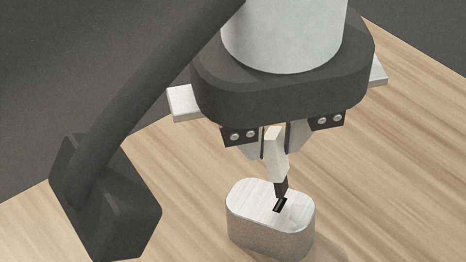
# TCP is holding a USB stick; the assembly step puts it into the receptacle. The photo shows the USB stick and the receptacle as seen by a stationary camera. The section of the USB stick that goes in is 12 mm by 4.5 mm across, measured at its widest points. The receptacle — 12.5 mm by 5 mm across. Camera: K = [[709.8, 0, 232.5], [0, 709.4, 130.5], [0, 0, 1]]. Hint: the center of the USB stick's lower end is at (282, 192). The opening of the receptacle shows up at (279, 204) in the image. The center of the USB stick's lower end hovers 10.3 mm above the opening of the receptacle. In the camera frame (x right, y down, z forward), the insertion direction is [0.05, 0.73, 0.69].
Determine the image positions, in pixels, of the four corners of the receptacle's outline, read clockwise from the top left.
(280, 195), (288, 198), (279, 213), (271, 210)
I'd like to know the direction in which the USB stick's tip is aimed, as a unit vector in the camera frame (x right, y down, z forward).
[0.17, 0.86, 0.48]
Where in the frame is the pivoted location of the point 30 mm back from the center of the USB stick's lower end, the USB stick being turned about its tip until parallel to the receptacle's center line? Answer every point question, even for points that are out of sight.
(282, 155)
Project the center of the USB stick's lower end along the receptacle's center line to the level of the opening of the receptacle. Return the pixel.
(282, 204)
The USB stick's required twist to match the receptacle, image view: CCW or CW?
CW
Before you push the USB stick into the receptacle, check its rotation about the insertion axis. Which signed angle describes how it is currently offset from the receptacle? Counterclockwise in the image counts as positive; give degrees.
+8°
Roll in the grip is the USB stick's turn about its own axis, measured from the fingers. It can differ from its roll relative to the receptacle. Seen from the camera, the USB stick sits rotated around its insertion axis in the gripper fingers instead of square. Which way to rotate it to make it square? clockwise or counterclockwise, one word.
counterclockwise
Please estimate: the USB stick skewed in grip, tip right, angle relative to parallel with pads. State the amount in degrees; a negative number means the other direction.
5
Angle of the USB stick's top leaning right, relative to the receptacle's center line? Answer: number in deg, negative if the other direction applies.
-8
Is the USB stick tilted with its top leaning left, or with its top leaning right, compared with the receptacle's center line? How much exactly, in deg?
Left, 8°
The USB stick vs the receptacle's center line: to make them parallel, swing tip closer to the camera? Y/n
No
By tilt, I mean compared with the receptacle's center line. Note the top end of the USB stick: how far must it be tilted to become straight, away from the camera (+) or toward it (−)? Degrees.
-14°
